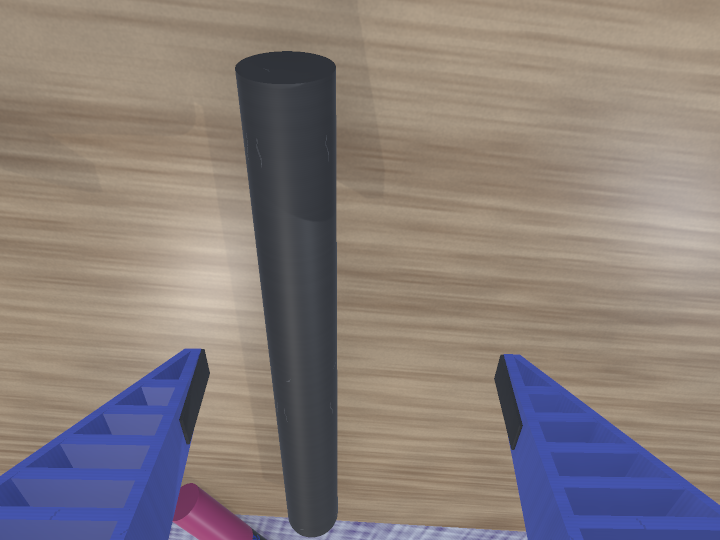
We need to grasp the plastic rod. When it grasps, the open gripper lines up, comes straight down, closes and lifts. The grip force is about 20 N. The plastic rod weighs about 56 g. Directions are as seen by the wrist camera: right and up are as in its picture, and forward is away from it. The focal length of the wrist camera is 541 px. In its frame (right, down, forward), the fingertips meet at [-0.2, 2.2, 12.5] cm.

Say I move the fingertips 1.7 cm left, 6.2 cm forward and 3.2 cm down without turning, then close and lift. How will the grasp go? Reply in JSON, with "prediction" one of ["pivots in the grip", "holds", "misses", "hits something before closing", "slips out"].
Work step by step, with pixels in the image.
Open fingertips: [208, 422] and [402, 426]
Their height above the table: 1.1 cm
Way in: clear.
The fingers overlap it by 1.0 cm from their tips.
Width at the pads: 1.9 cm
Once gripped, the pads press on it about 5° from head-on.
Weight: about 56 g
Center of mass: [304, 364], 3.0 cm horizontally from the middle of where it's gripped
The pads can hold that.
Answer: {"prediction": "holds"}

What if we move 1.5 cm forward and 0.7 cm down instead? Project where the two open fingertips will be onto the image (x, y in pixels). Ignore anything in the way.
[223, 378] and [482, 383]

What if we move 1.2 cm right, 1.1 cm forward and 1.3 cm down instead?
[267, 406] and [533, 411]

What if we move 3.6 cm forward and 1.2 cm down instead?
[241, 380] and [466, 384]

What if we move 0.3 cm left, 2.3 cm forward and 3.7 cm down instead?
[218, 482] and [463, 486]
